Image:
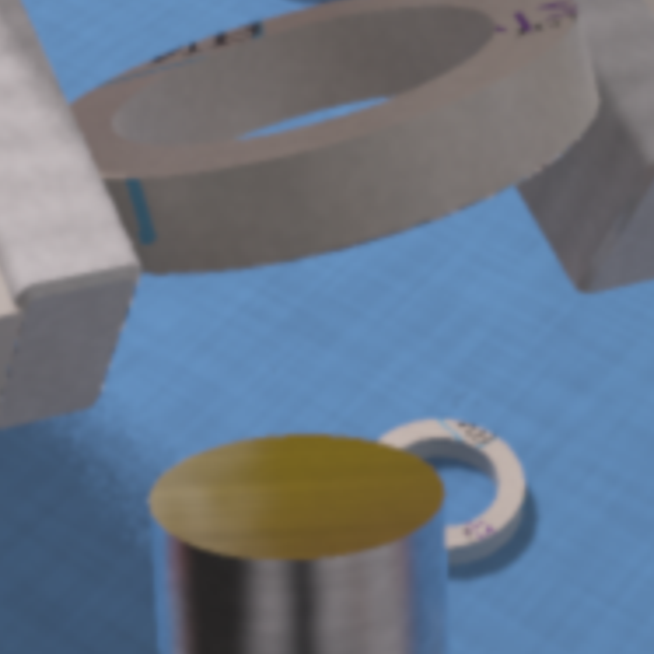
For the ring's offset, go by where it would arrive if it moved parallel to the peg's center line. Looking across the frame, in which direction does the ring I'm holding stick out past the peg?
To the right.

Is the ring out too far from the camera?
No

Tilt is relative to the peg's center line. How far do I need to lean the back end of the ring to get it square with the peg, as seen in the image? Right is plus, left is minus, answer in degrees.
12.3°

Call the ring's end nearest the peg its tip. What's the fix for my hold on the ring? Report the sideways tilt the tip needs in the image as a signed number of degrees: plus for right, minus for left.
-12.3°
